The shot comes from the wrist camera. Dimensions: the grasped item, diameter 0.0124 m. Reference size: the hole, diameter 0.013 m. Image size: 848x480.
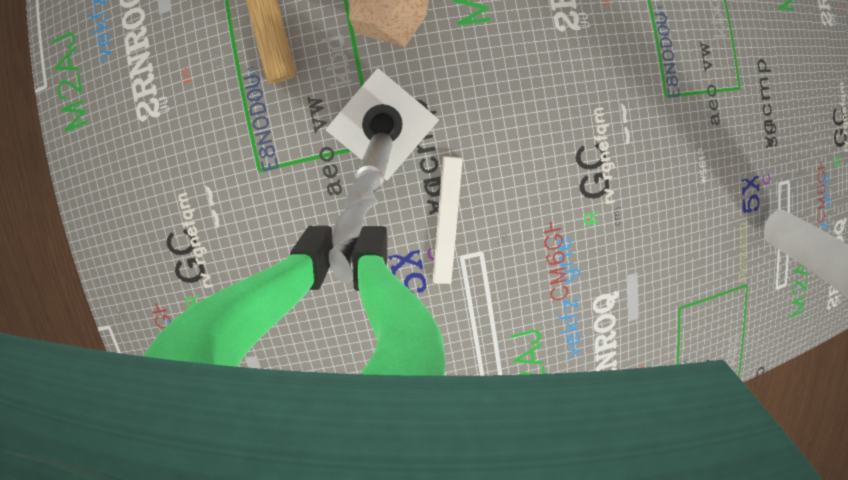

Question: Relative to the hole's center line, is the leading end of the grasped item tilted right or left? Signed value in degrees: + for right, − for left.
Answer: +5
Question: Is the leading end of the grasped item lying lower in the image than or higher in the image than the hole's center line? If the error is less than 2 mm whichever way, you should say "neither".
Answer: lower
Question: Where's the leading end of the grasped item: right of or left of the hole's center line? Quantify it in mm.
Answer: left, 1 mm
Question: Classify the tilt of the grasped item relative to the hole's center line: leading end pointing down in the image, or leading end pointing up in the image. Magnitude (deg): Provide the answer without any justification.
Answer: up, 13 deg
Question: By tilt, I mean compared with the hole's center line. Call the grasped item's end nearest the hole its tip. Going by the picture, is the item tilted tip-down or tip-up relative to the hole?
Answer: tip-up
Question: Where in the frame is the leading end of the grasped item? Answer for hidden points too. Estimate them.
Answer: [381, 143]
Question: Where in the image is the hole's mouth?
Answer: [382, 124]
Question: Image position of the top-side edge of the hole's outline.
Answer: [382, 113]
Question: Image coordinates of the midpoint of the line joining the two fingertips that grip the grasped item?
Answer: [347, 243]
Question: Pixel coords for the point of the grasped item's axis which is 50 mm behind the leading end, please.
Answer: [371, 172]
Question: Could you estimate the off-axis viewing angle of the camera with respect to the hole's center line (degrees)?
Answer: 0 deg
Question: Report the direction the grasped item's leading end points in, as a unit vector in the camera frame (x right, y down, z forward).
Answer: [0.01, -0.44, 0.90]
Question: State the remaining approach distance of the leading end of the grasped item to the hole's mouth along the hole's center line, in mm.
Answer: Can't tell exactly from nearly end-on: about 4 to 33 mm. A look from the side would help.
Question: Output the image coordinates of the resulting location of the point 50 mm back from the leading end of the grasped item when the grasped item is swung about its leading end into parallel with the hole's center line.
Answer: [381, 147]
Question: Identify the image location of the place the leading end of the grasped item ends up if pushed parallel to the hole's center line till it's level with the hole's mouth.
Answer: [381, 142]
